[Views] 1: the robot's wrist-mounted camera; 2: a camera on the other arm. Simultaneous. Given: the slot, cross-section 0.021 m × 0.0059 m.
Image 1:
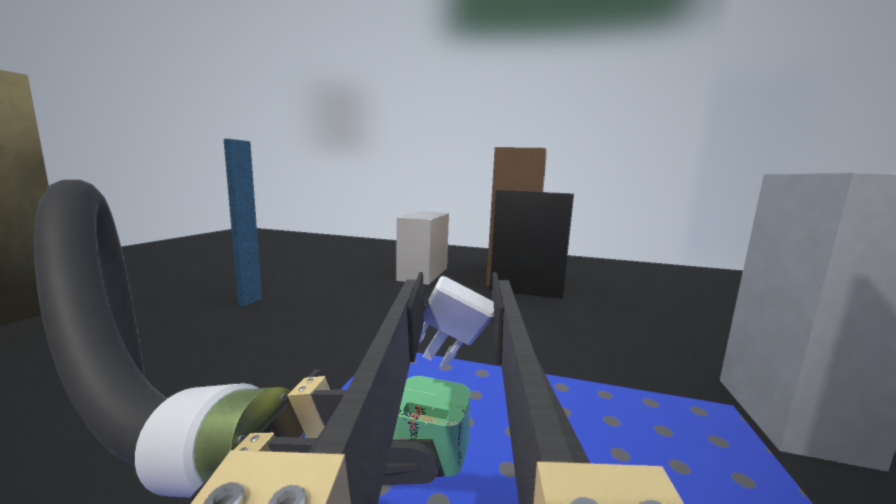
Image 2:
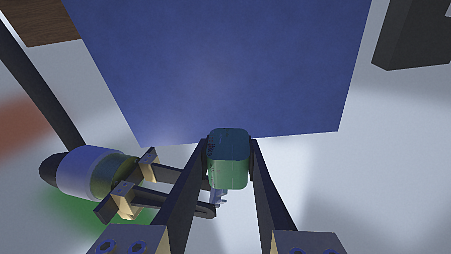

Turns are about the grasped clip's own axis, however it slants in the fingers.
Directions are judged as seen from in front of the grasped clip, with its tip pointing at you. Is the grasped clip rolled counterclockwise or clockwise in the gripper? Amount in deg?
counterclockwise, 17°
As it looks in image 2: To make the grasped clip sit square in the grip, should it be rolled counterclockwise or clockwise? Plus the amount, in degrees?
clockwise, 17°
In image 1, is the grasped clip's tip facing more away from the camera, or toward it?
away
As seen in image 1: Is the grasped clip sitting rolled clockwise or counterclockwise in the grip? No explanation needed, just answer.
clockwise
